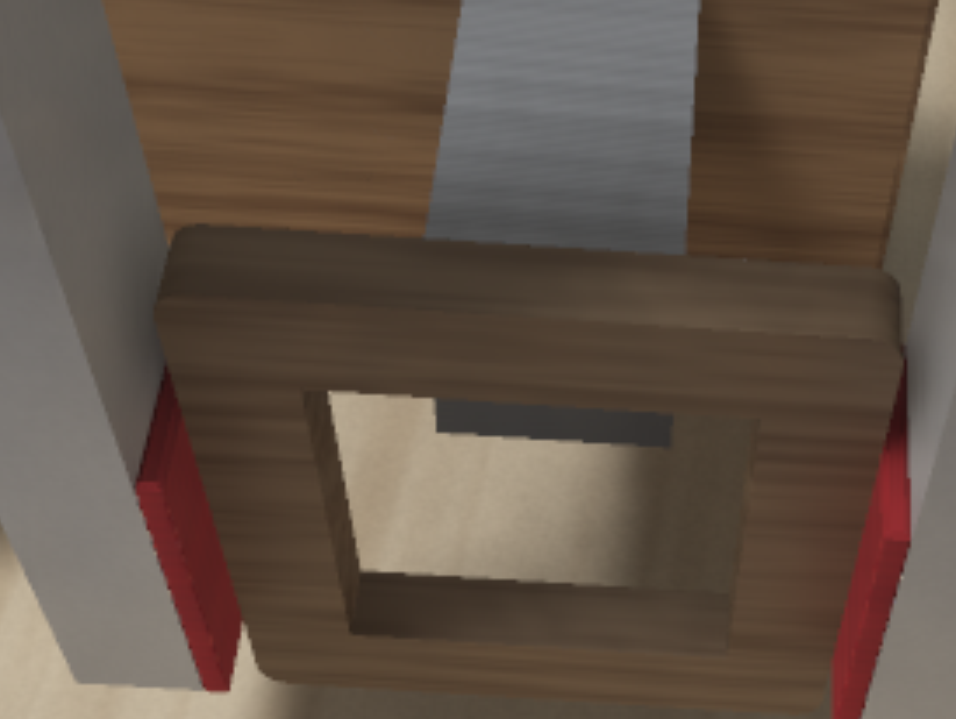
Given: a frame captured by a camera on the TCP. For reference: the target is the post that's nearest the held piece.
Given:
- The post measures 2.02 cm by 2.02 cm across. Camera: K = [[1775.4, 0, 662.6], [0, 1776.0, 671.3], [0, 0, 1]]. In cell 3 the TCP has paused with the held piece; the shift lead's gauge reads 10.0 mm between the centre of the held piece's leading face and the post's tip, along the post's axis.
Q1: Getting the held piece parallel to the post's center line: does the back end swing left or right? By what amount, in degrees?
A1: Left, 0.1°

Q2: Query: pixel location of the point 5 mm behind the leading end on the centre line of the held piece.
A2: (537, 520)

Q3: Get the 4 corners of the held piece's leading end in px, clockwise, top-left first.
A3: (165, 218), (906, 266), (818, 653), (273, 619)

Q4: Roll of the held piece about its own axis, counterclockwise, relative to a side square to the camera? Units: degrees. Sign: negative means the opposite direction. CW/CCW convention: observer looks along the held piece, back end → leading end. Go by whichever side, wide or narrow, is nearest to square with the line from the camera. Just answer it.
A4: +4.4

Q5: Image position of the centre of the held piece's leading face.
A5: (542, 469)

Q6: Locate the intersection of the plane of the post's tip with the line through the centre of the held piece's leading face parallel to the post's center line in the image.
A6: (552, 371)

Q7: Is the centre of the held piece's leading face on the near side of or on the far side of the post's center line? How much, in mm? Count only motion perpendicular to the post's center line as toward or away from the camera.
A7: Far side, 1.0 mm

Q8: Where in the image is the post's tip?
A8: (552, 362)

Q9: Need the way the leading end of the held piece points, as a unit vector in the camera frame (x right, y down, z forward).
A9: [0.05, -0.86, 0.52]

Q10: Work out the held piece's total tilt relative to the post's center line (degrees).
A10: 0.1°
